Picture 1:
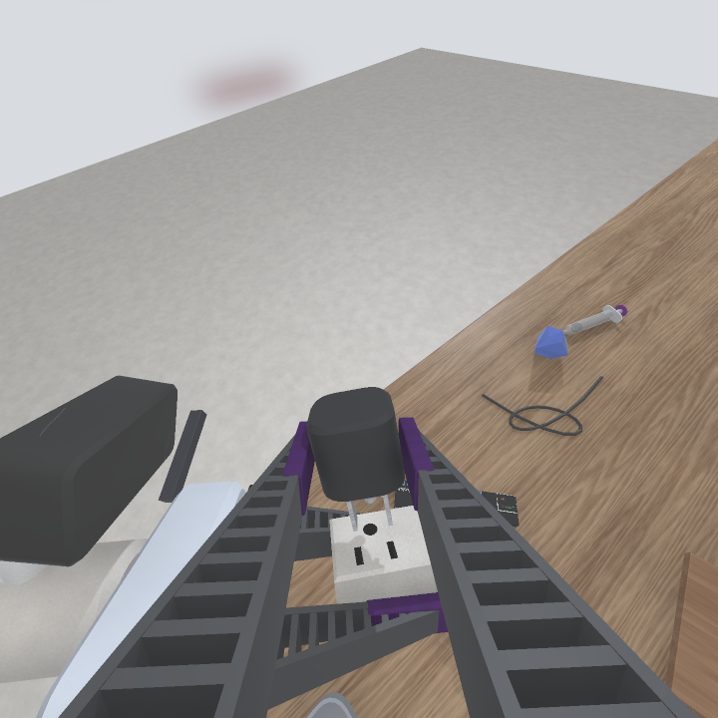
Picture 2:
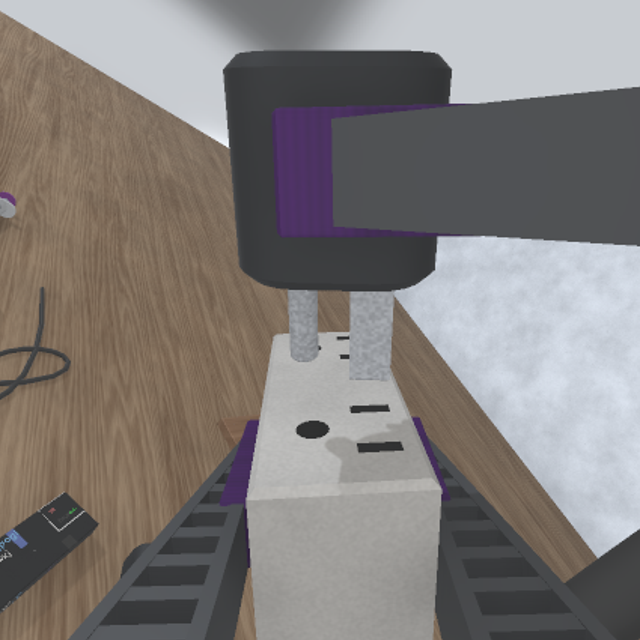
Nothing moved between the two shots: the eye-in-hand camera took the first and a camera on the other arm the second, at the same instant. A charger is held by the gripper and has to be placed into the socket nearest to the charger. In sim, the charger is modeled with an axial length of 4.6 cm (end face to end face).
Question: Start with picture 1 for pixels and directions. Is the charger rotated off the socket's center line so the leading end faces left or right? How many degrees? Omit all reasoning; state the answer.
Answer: 7° right
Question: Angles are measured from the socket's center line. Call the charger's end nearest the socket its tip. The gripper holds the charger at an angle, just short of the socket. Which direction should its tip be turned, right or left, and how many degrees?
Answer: Left, 7 degrees
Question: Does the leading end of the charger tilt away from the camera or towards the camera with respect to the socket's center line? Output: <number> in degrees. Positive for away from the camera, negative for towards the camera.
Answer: +1
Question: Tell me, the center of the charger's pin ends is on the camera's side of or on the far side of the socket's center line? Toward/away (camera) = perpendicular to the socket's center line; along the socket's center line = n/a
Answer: far side
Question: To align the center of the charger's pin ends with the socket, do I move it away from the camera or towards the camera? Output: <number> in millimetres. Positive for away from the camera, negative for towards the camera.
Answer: -1.1
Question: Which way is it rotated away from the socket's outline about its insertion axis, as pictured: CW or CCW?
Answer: CW
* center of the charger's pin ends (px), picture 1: [371, 511]
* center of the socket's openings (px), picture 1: [372, 541]
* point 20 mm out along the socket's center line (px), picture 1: [370, 499]
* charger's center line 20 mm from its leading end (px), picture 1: [362, 467]
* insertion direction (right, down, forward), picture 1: [0.07, 0.96, 0.29]
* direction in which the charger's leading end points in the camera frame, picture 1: [0.18, 0.94, 0.30]
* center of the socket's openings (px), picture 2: [345, 427]
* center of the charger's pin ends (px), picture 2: [338, 357]
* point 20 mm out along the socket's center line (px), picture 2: [345, 321]
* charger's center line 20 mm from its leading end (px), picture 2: [339, 244]
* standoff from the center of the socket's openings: 13.3 mm
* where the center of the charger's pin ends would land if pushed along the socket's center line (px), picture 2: [339, 426]
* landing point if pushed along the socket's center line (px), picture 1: [373, 538]
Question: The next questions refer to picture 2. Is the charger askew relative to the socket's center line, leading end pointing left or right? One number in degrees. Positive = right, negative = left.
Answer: -1
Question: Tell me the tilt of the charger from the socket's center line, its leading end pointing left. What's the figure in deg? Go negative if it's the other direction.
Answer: +1
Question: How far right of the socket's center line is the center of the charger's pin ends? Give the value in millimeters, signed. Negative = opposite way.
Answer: -1.1
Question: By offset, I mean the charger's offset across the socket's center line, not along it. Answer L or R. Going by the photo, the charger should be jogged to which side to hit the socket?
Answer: R
